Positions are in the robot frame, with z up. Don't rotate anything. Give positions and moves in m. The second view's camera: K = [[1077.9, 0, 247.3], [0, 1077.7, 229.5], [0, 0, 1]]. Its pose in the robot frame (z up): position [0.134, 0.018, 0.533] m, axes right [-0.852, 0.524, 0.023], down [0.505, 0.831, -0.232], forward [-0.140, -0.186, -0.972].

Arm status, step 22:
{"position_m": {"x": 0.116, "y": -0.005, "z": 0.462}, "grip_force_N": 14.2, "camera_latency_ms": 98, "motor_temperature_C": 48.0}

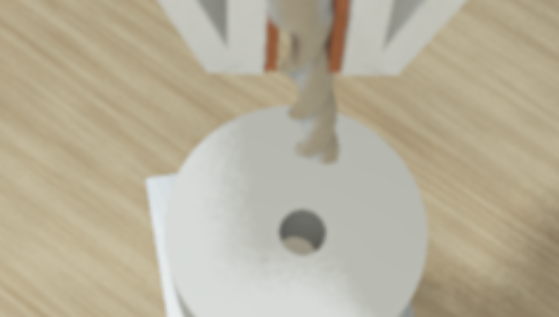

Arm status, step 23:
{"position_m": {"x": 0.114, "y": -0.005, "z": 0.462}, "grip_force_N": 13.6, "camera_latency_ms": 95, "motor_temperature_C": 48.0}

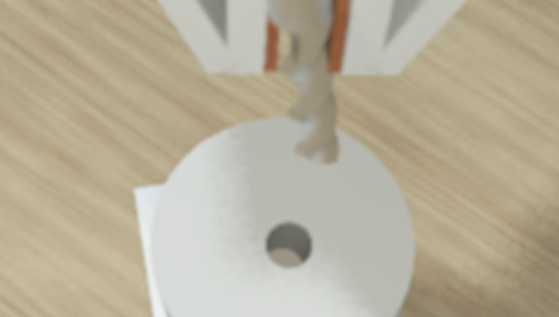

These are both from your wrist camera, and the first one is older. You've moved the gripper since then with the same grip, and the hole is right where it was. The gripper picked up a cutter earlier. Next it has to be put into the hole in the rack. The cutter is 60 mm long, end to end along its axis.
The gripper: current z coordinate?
0.462
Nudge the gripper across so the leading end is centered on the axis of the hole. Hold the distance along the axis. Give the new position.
{"x": 0.116, "y": -0.003, "z": 0.462}
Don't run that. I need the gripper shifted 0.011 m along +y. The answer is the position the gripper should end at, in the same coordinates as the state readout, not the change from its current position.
{"x": 0.114, "y": 0.006, "z": 0.462}
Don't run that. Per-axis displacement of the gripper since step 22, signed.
{"x": -0.002, "y": 0.000, "z": 0.000}
